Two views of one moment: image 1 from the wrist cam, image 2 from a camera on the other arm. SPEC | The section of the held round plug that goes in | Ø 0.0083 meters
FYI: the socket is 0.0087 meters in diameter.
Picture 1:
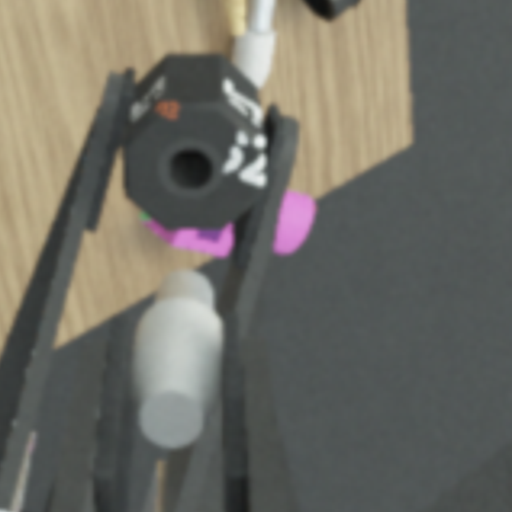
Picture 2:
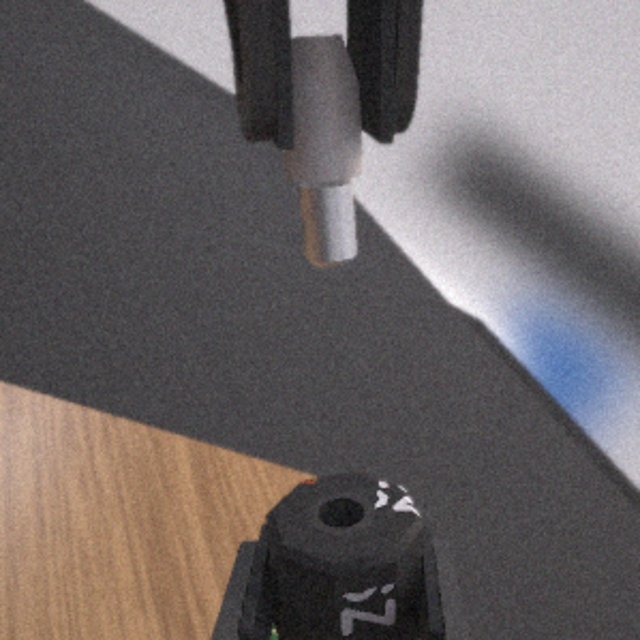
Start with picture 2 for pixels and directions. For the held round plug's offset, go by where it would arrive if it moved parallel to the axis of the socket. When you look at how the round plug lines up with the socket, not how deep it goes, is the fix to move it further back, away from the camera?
No

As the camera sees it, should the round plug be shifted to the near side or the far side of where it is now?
the near side

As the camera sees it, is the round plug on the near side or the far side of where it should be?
the far side

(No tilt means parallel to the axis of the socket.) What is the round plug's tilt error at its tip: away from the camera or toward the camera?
The tip is off by 4° toward the camera.

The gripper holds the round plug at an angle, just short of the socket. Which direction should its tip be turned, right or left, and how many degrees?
Left, 2 degrees

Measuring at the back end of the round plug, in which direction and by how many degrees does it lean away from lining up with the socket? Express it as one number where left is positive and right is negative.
+2°
